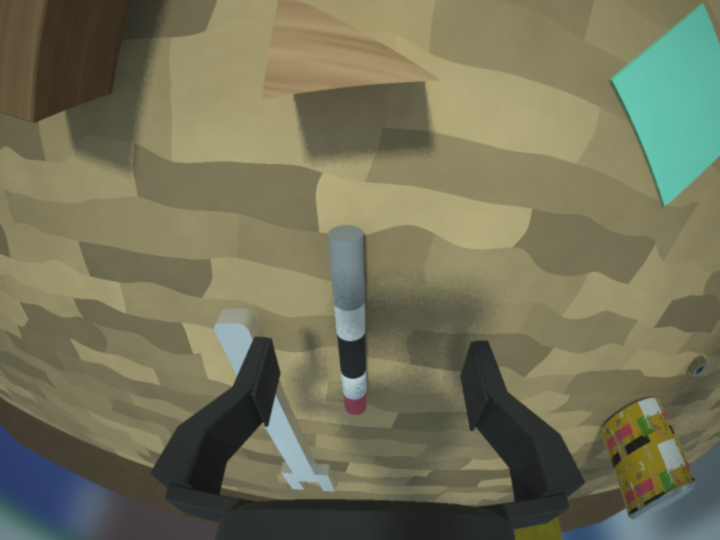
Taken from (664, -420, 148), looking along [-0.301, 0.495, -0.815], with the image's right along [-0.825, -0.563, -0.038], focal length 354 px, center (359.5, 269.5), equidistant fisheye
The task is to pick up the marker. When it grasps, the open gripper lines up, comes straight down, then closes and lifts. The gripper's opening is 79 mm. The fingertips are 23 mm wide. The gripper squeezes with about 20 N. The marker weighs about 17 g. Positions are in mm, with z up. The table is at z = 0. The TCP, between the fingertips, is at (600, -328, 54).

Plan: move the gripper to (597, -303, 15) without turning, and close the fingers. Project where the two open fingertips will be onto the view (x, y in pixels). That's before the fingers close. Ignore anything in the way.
(277, 328) and (423, 332)

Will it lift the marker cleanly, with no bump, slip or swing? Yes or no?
No

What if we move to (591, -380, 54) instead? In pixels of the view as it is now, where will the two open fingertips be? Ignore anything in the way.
(366, 286) and (574, 288)

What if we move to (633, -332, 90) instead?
(173, 385) and (417, 402)

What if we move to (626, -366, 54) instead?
(254, 265) and (488, 268)

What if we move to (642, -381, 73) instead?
(207, 238) and (508, 242)
